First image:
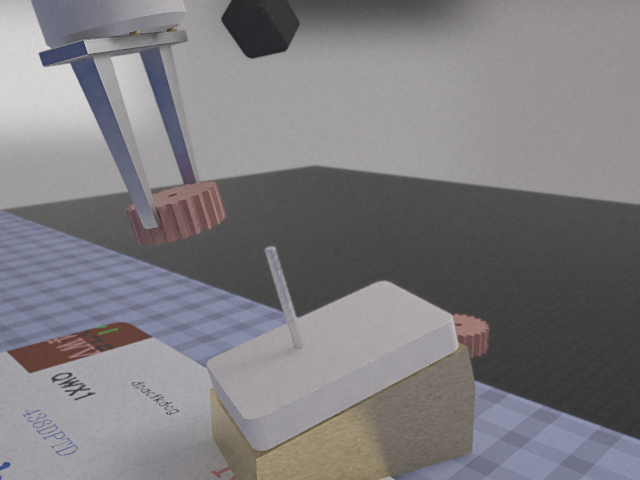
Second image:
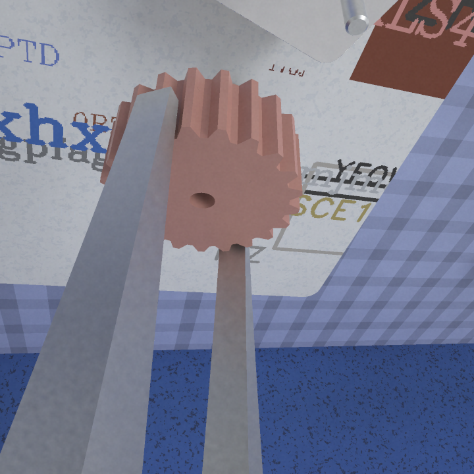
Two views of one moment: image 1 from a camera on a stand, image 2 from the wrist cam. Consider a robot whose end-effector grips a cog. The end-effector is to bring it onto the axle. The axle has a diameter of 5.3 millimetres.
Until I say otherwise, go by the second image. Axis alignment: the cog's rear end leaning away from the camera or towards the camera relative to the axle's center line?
Towards

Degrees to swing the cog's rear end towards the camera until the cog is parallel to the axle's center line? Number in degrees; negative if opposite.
-3

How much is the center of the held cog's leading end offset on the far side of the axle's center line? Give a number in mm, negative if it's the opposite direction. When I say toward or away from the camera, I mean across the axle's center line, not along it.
13.0

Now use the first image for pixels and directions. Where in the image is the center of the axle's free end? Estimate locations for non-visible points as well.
[269, 248]

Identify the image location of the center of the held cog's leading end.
[181, 228]

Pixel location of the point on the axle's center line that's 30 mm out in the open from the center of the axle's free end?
[252, 190]

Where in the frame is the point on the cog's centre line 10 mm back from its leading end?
[175, 208]

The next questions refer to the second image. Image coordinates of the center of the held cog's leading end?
[206, 145]

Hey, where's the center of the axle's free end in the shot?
[357, 27]

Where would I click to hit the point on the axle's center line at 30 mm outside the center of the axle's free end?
[377, 125]

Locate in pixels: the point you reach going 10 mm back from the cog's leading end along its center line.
[204, 177]

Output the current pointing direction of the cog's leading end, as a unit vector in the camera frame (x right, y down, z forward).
[0.02, -0.84, 0.54]

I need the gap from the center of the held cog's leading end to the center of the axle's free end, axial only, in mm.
19.6

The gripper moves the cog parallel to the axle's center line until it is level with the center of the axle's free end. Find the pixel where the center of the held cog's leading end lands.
[208, 87]

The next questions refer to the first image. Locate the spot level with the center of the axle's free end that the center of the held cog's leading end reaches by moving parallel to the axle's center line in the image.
[194, 264]

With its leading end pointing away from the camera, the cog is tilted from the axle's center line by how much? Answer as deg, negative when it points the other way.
-3

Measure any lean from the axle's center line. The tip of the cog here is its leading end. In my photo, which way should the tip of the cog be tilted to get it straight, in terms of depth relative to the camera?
Away from the camera

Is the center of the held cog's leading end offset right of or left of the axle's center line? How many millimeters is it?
37.4 mm left
